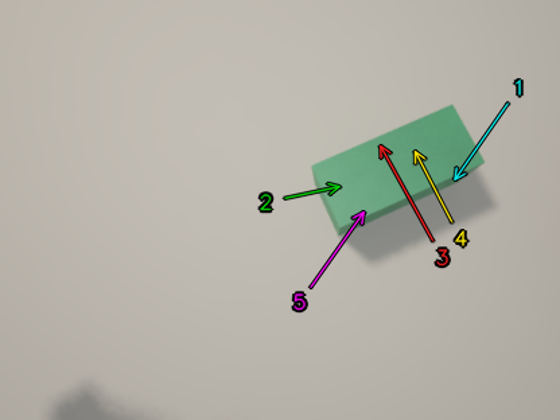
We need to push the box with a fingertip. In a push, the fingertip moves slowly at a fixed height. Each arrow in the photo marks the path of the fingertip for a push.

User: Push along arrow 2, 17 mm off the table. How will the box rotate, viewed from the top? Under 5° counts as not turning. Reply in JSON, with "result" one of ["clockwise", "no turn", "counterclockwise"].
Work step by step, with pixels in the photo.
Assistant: The push goes from (284, 198) to (339, 186).
In the photo, it goes mostly right.
The center of mass is at (391, 174).
The push's line passes through the center of mass.
Pushing right, through the center of mass, slides it with almost no turn.
Answer: {"result": "no turn"}
